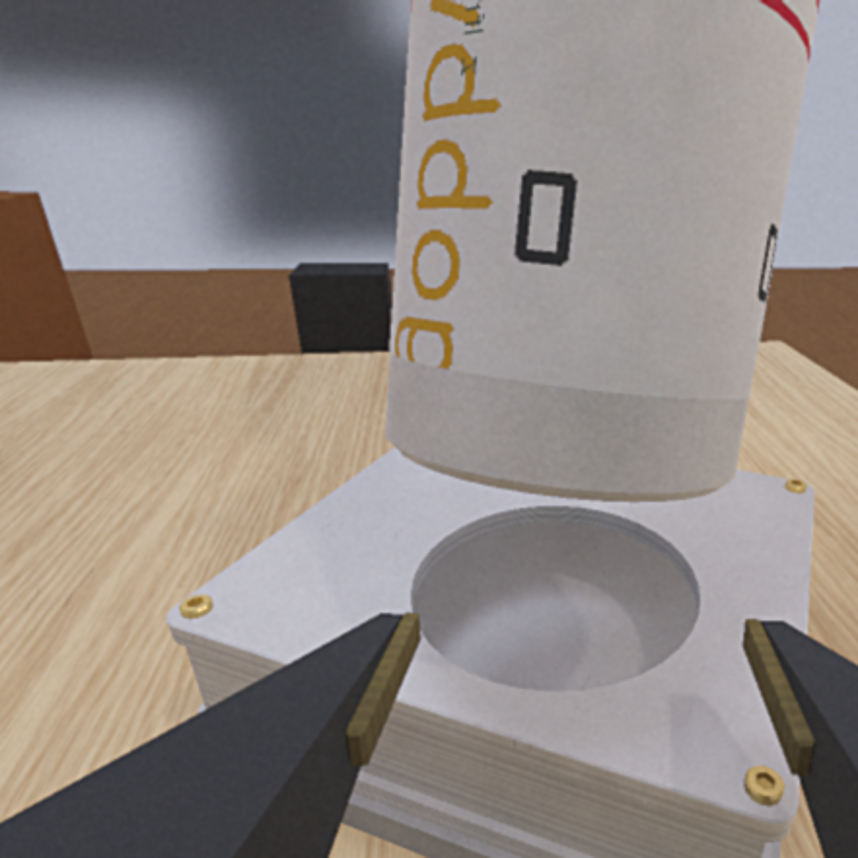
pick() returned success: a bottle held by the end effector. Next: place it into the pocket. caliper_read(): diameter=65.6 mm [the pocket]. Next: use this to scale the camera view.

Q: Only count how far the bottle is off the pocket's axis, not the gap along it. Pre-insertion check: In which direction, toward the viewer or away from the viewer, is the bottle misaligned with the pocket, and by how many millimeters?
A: Toward the viewer, 10.3 mm

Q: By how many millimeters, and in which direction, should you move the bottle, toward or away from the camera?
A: 10.3 mm away from the camera

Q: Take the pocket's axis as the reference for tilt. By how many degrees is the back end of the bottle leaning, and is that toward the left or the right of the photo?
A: 5°, toward the right.

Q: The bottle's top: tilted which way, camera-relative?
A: Away from the camera.

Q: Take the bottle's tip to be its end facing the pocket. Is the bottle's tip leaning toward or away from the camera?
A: It's leaning toward the camera.
